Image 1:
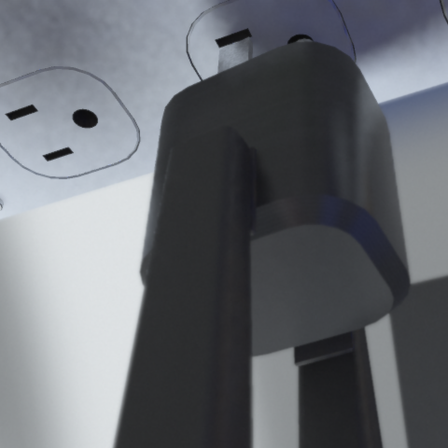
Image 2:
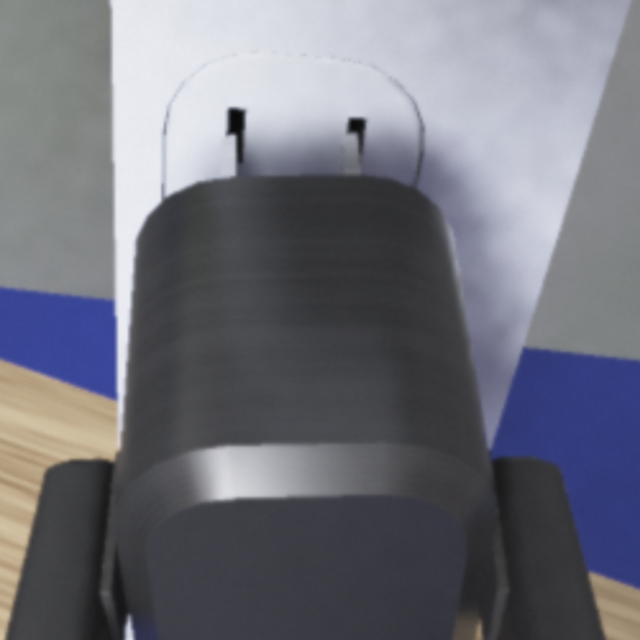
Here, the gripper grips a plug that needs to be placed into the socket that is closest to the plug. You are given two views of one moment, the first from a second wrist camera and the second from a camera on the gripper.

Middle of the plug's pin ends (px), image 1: (276, 60)
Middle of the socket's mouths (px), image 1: (271, 55)
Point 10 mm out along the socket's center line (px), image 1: (272, 89)
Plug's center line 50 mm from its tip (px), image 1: (276, 267)
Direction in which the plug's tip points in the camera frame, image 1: [0.00, -0.77, 0.64]
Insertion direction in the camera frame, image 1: [-0.01, -0.78, 0.62]
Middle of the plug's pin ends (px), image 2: (289, 197)
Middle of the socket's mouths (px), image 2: (290, 180)
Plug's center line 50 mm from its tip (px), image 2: (304, 559)
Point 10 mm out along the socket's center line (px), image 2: (290, 238)
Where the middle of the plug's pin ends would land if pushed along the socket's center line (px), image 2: (289, 187)
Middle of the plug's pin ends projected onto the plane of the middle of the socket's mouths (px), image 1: (276, 54)

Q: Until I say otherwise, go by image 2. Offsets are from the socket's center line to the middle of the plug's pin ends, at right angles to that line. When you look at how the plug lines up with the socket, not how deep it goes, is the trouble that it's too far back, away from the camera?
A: Yes

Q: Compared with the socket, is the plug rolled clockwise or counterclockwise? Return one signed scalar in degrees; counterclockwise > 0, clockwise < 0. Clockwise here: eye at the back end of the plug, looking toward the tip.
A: 5

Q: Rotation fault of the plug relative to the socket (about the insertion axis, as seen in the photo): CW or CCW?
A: CCW

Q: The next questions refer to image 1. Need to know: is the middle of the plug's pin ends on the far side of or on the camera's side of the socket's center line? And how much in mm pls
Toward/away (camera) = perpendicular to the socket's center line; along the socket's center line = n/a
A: Camera's side, 0.3 mm
